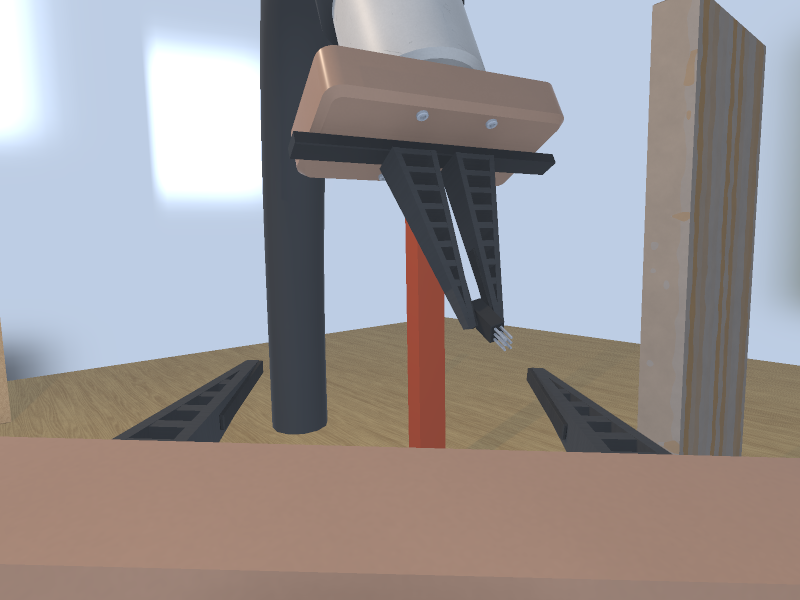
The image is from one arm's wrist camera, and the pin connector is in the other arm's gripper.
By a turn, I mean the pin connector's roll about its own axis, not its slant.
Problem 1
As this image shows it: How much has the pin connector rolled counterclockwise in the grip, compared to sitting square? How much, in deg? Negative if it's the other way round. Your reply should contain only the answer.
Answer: 16

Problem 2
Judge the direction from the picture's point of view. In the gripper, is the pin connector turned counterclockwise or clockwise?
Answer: Counterclockwise

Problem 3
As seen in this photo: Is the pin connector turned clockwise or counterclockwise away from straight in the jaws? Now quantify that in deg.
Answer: 16° counterclockwise
